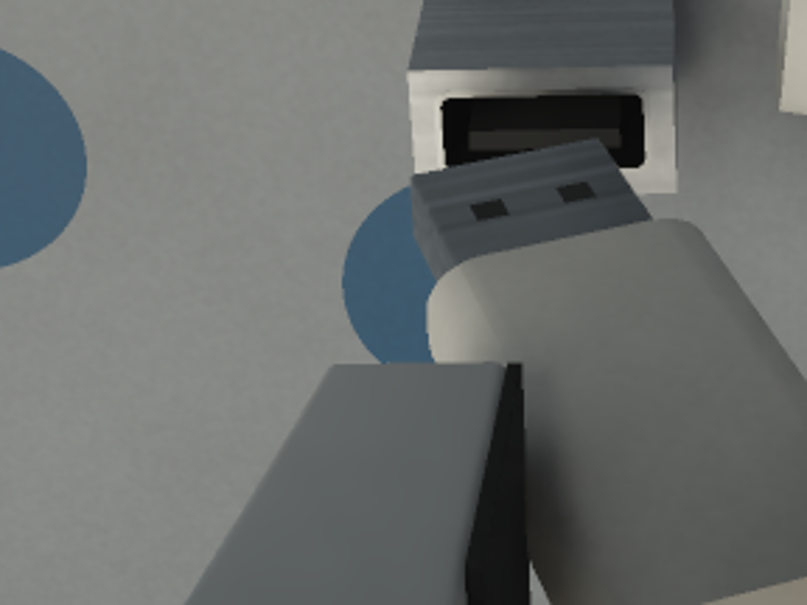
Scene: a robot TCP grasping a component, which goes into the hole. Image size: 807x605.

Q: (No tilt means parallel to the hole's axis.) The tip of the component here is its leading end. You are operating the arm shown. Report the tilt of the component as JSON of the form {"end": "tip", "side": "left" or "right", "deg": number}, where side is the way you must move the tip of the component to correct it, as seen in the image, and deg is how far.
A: {"end": "tip", "side": "right", "deg": 20.5}
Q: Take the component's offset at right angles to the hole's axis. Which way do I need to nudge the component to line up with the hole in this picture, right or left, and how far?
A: Right, 1.9 mm
